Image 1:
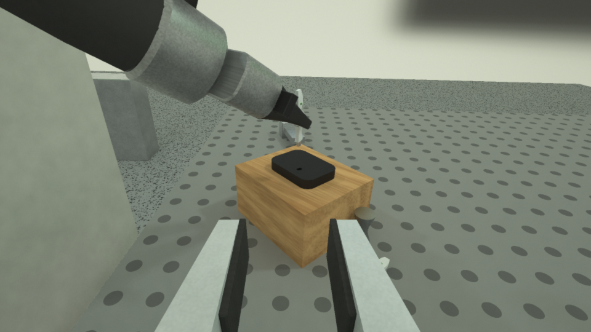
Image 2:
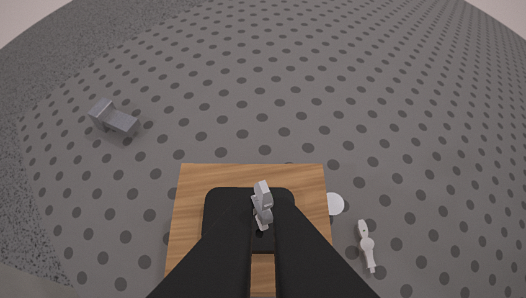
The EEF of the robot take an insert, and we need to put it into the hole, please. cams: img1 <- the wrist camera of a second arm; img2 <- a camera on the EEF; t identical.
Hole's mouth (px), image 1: (299, 168)
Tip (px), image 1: (298, 145)
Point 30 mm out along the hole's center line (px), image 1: (300, 141)
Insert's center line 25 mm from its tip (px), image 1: (298, 120)
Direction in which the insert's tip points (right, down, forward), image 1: [0.02, 0.85, 0.53]
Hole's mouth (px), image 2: (259, 233)
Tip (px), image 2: (261, 224)
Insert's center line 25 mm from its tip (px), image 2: (262, 210)
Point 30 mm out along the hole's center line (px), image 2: (258, 217)
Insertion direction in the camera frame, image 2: [0.00, 0.58, 0.81]
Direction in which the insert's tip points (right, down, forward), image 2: [-0.02, 0.52, 0.86]
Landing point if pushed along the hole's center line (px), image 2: (261, 238)
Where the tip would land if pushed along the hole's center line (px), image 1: (297, 170)

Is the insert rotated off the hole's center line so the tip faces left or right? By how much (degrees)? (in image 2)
1 deg left

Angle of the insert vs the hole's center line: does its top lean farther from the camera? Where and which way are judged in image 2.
No

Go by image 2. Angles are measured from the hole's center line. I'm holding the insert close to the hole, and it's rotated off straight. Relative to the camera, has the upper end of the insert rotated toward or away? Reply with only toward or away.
toward

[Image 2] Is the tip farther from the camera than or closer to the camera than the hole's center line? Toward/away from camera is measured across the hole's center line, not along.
Closer

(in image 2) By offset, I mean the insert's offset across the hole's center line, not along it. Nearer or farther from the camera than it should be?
nearer

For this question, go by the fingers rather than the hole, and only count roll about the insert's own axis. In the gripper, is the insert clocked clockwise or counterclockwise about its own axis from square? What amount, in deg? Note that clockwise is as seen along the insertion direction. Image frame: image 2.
Unclear from this view: probably between 2 deg counterclockwise and 31 deg counterclockwise. A closer look or another angle would help.

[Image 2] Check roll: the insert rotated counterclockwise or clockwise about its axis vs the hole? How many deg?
Hard to tell from this view: probably between 5 deg counterclockwise and 34 deg counterclockwise. I'd look again from closer, or from another side.

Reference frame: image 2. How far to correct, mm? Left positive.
1.5 mm

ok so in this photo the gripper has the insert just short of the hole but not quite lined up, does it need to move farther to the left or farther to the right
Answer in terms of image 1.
farther to the right

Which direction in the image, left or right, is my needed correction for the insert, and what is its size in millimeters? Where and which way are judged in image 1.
Right, 1.4 mm

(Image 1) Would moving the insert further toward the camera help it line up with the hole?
No

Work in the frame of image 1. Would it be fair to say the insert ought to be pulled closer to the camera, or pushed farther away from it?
pushed
